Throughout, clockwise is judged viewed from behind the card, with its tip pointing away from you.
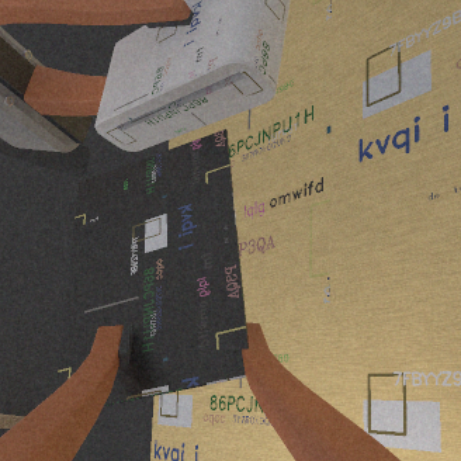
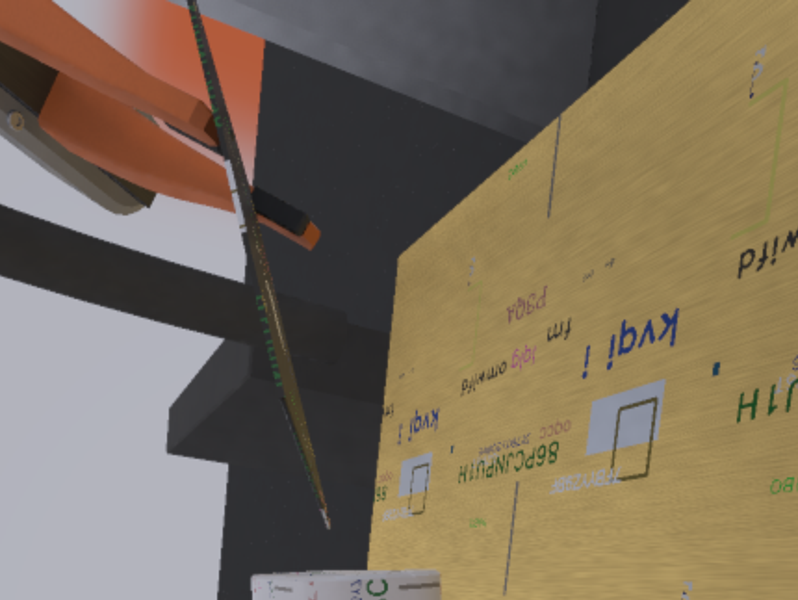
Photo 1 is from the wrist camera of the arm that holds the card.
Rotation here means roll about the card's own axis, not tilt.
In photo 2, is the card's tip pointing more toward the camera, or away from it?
toward
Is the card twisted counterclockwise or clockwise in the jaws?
counterclockwise
